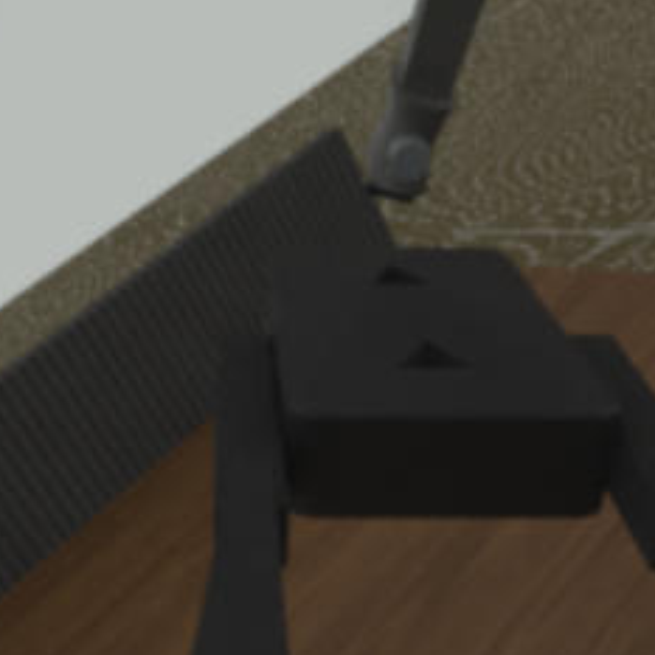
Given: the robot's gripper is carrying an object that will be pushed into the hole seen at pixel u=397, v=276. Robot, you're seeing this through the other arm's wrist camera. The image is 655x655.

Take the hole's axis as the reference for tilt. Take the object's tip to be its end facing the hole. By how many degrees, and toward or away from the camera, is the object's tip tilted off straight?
6.6 degrees, away from the camera.
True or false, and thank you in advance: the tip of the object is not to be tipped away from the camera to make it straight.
True
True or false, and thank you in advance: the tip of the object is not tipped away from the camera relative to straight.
False
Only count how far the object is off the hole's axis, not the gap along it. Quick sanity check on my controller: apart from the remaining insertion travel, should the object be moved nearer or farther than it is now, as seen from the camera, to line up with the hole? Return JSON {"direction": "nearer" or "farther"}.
{"direction": "nearer"}
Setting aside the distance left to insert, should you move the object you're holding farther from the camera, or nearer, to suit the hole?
Nearer
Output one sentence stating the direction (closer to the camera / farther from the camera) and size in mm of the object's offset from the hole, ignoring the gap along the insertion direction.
The object is 10.0 mm farther from the camera.
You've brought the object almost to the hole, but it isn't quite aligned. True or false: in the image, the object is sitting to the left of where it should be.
True
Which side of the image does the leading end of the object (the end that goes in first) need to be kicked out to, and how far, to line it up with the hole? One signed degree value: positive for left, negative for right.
-12.3°
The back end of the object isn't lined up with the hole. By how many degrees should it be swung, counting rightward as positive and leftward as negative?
-12.3°
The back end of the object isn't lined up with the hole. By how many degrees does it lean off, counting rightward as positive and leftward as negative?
+12.3°
